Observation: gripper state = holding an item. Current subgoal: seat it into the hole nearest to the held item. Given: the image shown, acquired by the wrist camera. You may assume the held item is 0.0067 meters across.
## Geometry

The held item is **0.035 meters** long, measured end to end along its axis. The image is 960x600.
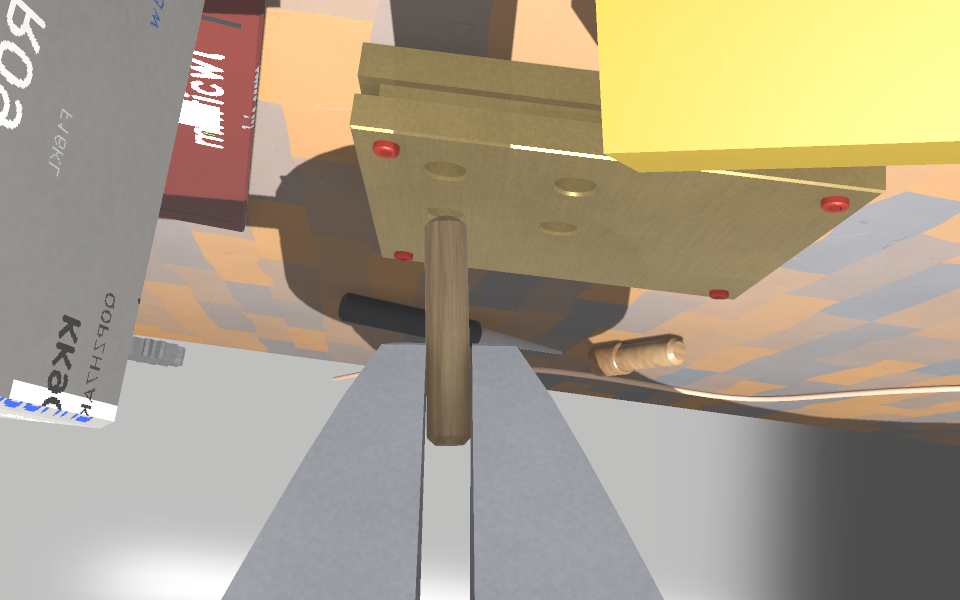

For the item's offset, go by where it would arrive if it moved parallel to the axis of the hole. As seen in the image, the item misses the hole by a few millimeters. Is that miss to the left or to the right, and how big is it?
To the right, 1 mm

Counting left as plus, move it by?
1 mm

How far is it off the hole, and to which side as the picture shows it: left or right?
1 mm to the right

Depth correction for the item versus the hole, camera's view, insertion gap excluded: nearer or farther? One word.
farther

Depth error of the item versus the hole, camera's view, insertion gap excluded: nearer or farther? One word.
nearer

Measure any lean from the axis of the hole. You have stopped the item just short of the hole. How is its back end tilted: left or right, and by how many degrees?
Right, 8°

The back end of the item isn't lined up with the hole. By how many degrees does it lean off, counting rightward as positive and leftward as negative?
+8°
